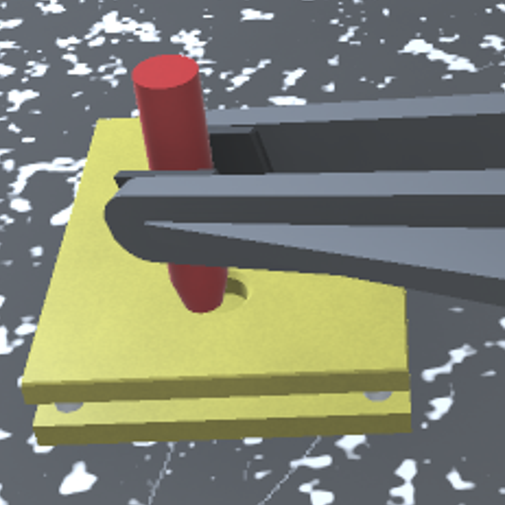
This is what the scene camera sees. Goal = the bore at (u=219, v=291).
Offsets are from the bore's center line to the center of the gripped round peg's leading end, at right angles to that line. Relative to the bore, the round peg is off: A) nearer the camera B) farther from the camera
A
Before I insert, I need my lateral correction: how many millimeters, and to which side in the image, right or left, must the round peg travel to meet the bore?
2.9 mm, right
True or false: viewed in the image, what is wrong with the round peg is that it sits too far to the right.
False
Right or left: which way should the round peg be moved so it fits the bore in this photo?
right
